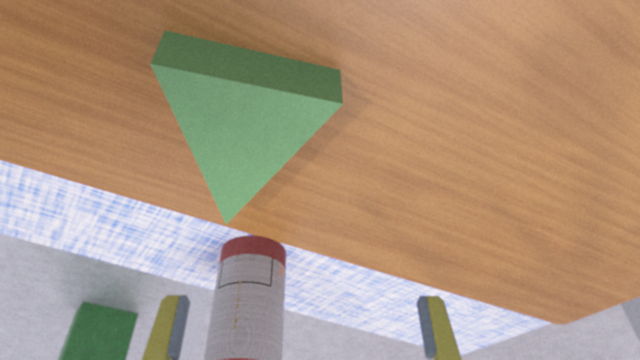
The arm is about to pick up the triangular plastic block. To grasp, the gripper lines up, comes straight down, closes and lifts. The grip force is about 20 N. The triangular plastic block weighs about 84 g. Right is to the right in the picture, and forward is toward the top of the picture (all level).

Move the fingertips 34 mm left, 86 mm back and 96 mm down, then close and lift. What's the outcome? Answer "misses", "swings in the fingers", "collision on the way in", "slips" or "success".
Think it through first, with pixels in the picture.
Open fingertips: [196, 210] and [310, 211]
Their height above the table: 10 mm
Way in: clear.
Between the pads: nothing. They close 3 mm to the side of it.
Answer: misses

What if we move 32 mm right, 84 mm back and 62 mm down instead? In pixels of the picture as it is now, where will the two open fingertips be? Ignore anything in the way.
[306, 257] and [430, 257]

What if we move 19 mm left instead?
[124, 298] and [354, 299]
